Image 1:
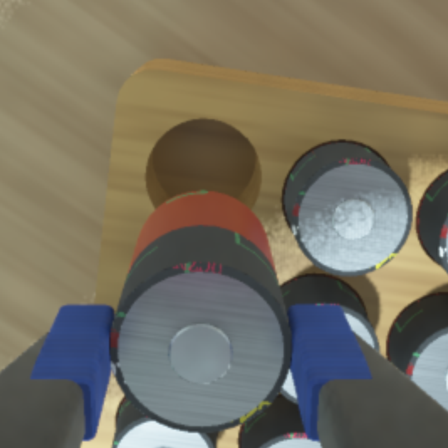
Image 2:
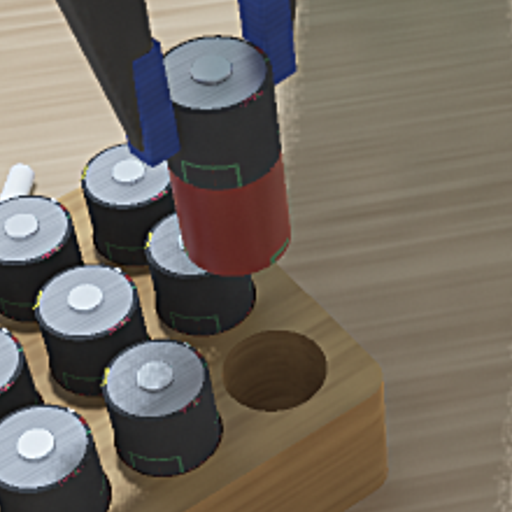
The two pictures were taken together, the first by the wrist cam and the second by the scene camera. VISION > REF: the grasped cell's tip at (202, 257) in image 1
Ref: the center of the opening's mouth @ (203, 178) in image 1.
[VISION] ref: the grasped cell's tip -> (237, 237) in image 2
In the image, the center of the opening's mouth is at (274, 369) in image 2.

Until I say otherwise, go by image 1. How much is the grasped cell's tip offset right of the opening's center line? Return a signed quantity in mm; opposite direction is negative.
0
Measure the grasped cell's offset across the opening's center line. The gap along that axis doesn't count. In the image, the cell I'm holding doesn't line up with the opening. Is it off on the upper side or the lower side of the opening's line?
lower
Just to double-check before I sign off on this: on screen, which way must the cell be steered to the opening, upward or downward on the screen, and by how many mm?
Upward, 7 mm
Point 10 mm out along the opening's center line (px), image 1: (203, 186)
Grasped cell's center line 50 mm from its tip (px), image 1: (200, 351)
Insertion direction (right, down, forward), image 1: [0.01, -0.36, 0.93]
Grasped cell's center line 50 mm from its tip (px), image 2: (211, 72)
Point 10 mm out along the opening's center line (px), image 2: (271, 344)
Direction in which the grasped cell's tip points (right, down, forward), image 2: [0.02, 0.62, 0.79]
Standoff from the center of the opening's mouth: 44 mm
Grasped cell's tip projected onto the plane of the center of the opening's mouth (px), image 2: (255, 356)
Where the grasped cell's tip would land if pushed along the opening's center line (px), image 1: (204, 208)
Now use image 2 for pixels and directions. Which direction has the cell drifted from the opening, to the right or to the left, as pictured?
It has drifted to the left.
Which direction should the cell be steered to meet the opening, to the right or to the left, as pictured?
It should be steered to the right.
